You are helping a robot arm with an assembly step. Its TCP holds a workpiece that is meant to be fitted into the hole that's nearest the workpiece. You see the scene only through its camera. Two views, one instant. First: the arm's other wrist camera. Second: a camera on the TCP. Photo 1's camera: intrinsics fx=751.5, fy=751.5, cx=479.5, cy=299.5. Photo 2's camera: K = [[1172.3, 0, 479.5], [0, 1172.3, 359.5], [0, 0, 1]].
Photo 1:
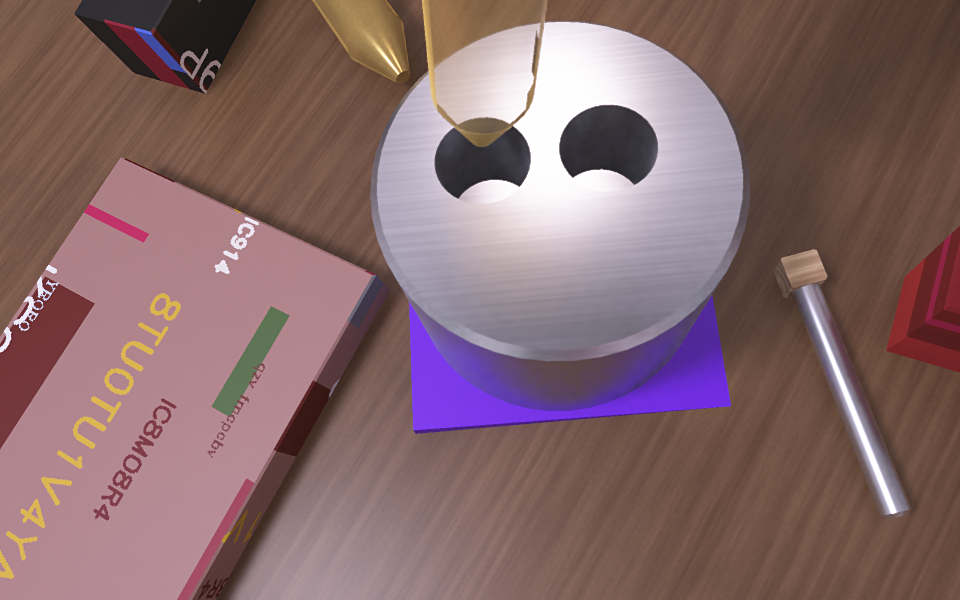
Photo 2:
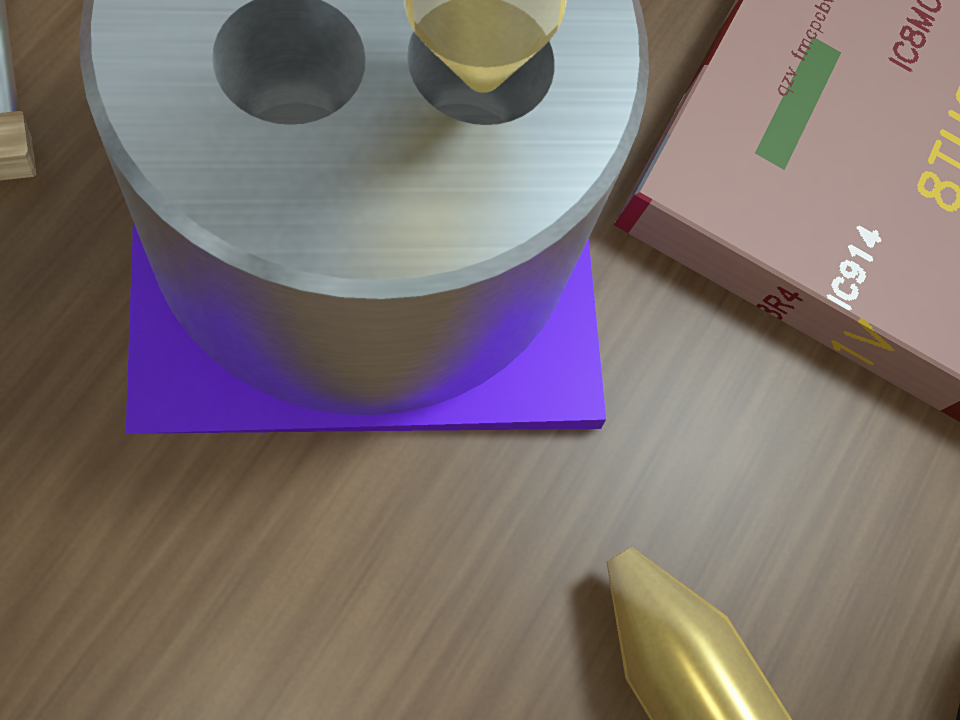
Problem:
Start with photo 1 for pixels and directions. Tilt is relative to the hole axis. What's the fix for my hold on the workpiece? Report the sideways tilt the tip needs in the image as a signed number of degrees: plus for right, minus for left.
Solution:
6°
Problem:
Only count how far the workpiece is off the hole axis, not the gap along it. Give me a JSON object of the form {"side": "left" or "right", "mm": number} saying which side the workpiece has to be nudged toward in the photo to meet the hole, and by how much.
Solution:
{"side": "left", "mm": 1}
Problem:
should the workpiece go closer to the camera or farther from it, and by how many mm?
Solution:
closer to the camera, 4 mm
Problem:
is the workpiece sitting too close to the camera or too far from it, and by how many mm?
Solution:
too far from the camera, 4 mm
